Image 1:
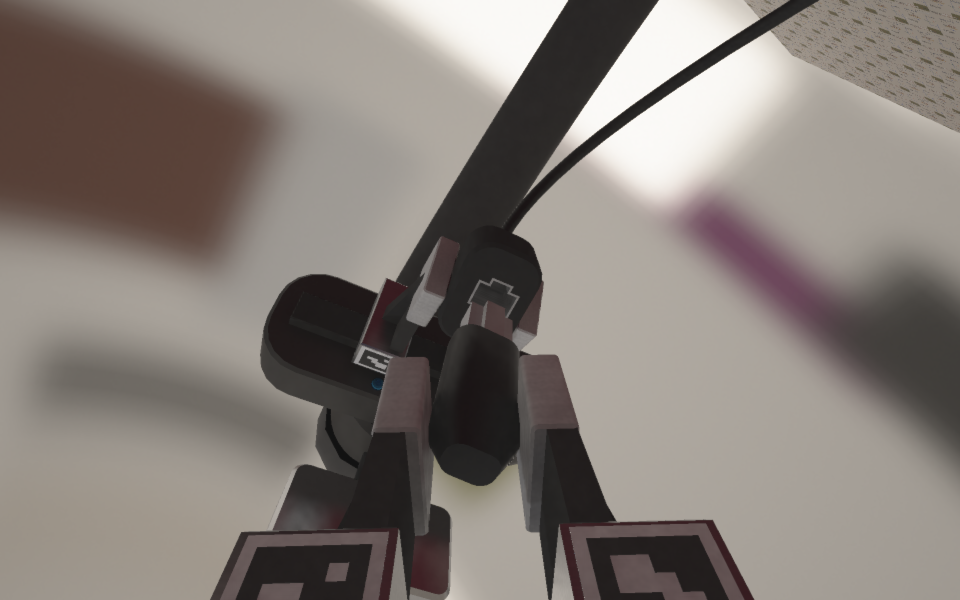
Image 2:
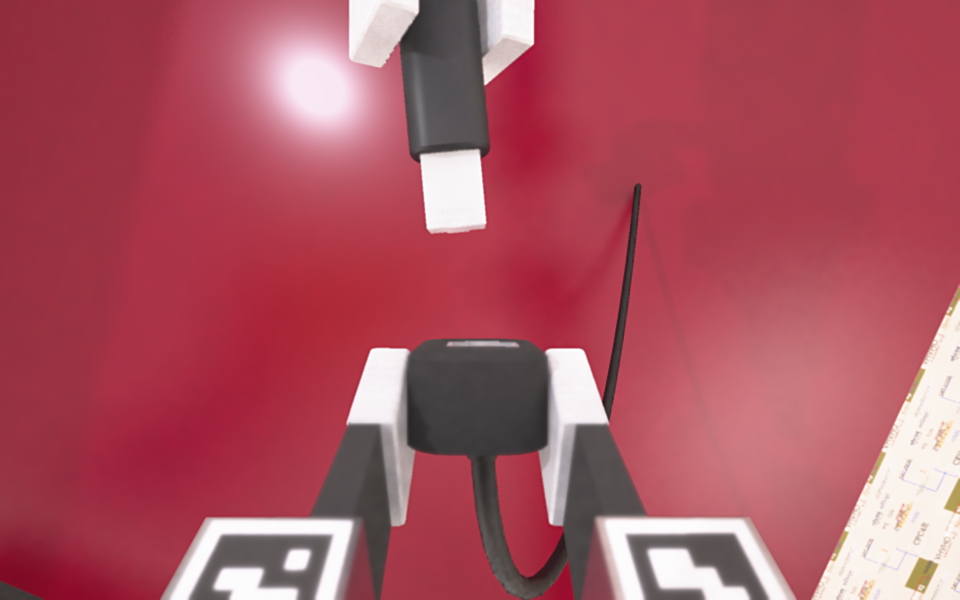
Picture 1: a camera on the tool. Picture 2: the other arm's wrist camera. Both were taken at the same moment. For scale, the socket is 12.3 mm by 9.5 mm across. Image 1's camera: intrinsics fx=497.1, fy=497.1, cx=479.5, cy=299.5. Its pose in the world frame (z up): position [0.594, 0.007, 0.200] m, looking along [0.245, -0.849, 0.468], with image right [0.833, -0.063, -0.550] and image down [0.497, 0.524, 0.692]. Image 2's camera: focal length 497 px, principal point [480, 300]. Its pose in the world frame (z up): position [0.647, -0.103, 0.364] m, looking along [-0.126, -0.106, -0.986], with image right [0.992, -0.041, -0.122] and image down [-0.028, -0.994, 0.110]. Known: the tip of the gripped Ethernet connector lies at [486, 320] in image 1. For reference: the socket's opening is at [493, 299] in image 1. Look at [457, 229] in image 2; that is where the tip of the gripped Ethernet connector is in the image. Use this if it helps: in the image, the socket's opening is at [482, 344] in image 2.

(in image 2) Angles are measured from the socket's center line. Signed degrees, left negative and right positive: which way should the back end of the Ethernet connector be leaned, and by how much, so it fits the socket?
+5.4°

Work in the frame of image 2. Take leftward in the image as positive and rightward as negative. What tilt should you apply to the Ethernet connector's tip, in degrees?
5.4°

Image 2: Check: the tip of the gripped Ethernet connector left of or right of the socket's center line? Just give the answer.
Left

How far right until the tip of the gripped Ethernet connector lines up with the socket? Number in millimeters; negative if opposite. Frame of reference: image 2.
5.1

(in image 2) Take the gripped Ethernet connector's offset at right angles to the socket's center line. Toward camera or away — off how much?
4.0 mm away from the camera.

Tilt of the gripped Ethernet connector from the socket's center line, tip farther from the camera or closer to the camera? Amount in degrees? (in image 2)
Farther, 1.1°

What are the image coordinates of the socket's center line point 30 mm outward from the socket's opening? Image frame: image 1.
[499, 354]

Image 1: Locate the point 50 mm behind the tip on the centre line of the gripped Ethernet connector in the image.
[470, 460]

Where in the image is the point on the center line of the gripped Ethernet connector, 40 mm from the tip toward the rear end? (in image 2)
[439, 31]

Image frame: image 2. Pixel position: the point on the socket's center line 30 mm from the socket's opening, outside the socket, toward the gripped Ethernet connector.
[483, 190]

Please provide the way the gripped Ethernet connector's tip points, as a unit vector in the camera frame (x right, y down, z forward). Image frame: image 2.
[0.09, 1.00, 0.02]

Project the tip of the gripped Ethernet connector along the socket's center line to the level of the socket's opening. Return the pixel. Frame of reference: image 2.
[456, 342]

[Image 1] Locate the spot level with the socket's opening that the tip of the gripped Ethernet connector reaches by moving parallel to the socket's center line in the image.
[483, 282]
